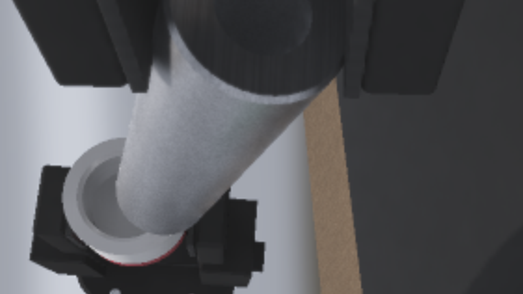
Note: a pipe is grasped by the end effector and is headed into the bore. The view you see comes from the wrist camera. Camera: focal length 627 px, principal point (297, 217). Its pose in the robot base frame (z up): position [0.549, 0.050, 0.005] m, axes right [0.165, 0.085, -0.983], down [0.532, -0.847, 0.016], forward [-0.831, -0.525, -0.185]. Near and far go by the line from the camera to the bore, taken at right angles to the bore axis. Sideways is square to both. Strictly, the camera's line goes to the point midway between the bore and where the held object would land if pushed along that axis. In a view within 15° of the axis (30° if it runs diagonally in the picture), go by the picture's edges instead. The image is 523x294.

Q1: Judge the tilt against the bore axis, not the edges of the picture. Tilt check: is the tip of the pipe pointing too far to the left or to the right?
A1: left
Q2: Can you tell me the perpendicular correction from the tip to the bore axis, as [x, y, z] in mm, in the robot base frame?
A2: [-2.3, 1.4, 12.2]
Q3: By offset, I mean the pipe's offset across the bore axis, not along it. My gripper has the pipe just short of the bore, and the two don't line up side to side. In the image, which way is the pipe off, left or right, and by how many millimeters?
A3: Right, 10 mm
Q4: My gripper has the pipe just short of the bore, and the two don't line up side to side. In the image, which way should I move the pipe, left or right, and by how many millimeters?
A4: Left, 10 mm
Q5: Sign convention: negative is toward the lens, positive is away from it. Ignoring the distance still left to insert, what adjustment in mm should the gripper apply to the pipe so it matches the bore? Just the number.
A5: 7
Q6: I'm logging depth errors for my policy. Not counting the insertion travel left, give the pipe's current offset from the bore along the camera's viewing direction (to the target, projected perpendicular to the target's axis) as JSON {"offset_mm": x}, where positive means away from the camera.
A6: {"offset_mm": -7}
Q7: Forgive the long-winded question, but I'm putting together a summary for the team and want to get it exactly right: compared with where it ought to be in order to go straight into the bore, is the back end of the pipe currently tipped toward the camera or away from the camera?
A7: Toward
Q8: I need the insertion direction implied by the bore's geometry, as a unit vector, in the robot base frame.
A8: [-0.71, -0.70, -0.06]
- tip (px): (163, 189)
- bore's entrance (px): (125, 195)
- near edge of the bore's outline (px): (143, 233)
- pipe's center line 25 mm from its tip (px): (176, 165)
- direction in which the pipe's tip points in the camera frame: [-0.33, 0.19, 0.93]
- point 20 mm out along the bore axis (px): (115, 176)
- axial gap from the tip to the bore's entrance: 15 mm
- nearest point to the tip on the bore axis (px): (117, 181)
